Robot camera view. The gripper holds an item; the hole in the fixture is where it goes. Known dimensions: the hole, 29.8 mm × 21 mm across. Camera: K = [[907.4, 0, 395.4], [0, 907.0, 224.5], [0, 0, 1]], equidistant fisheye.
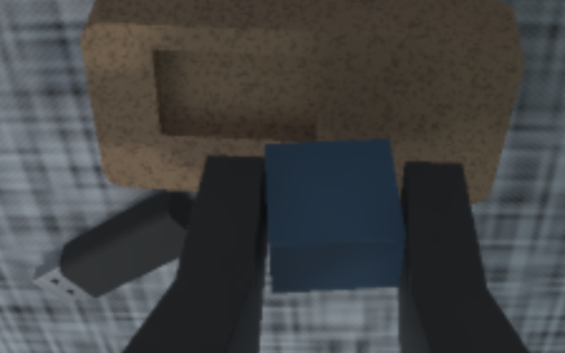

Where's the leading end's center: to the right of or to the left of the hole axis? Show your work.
Leading end at [326, 166], hole at [236, 97]
Gap along the axis ≈ 8.6 mm
Pushed straight in, it lands at [328, 133]
Its miss has a component of 94.3 px to the right
Scale that way ≈ 5.4 px/mm
Offset = 94.3 / 5.4 = 17.5 mm
Answer: Right
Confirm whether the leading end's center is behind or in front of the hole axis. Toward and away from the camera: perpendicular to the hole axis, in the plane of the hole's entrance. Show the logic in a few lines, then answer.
Leading end at [326, 166], hole at [236, 97]
Gap along the axis ≈ 8.6 mm
Pushed straight in, it lands at [328, 133]
Its miss has a component of 27.3 px away from the viewer
Scale that way ≈ 3.95 px/mm
Offset = 27.3 / 3.95 = 6.9 mm
Answer: Behind
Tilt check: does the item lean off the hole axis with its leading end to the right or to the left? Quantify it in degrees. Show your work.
Leading end at [326, 166]
20 mm back along its center line: [335, 253]
If it were straight, that would be at [323, 252]
The difference has a component of 12.3 px to the right
At about 5.97 px/mm, that's 12.3 / 5.97 = 2.1 mm
Its tail end leans asin(2.1 / 20) = 6° that way, so its leading end points to the left
Answer: Left, 6°
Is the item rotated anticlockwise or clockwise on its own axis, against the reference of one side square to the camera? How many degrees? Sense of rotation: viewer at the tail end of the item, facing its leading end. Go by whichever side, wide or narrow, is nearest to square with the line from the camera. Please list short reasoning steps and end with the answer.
Across its leading end, its midline runs from [265, 169] to [387, 163]
Square to the camera, that would run from [266, 172] to [387, 160]
So it's rolled about 5° clockwise
Answer: Clockwise, 5°
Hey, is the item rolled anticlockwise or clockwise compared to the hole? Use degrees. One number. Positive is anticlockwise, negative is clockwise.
2
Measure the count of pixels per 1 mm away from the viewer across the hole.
4.1
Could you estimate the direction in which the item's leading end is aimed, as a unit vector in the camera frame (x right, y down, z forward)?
[-0.12, -0.77, 0.63]
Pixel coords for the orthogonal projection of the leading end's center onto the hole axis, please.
[231, 130]
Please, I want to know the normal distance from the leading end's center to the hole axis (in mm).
18.8 mm
